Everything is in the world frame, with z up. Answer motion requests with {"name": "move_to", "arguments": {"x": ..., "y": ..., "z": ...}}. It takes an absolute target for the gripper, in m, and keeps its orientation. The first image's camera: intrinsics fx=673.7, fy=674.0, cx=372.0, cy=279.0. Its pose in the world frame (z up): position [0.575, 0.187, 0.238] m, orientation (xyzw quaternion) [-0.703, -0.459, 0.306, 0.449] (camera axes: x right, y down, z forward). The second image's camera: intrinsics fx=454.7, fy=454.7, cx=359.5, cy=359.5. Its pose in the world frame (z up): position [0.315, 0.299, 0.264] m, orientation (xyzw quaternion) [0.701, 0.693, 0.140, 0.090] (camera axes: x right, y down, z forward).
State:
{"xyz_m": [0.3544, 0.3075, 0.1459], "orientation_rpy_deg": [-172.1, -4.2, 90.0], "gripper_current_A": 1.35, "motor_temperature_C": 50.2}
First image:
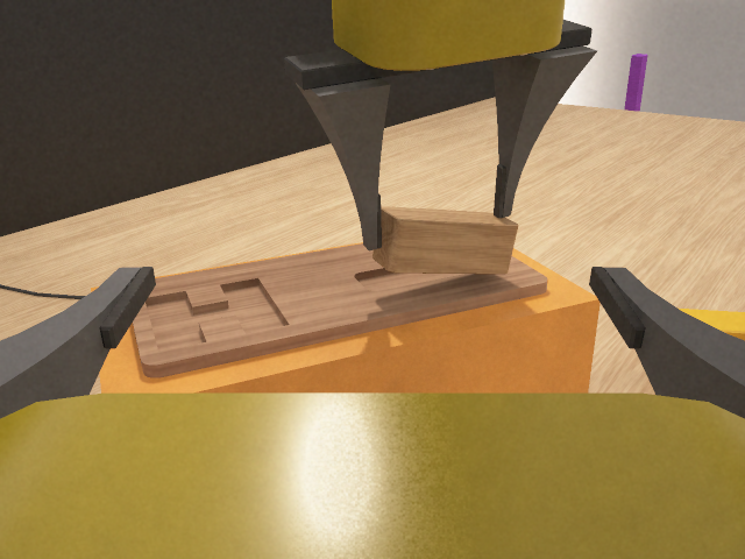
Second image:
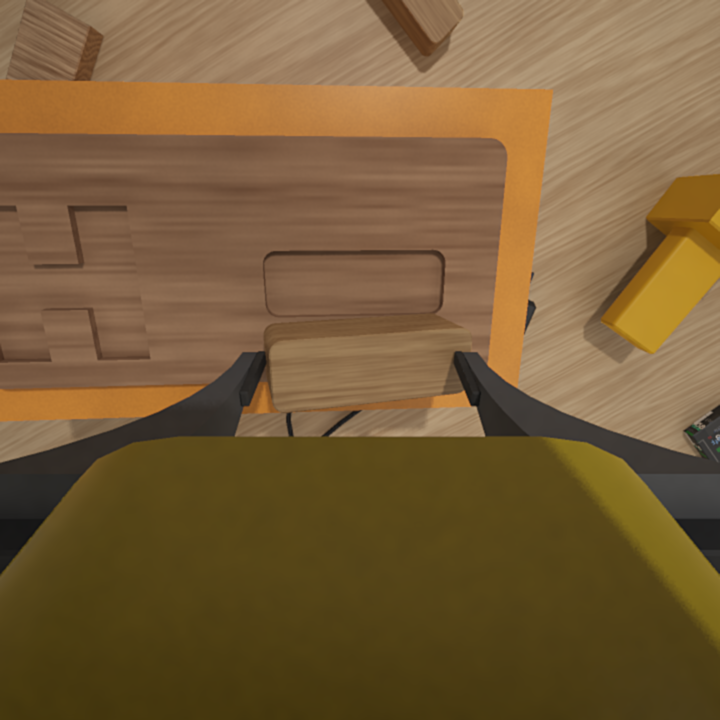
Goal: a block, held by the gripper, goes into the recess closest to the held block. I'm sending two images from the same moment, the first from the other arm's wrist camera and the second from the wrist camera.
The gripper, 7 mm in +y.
{"name": "move_to", "arguments": {"x": 0.3544, "y": 0.3145, "z": 0.1459}}
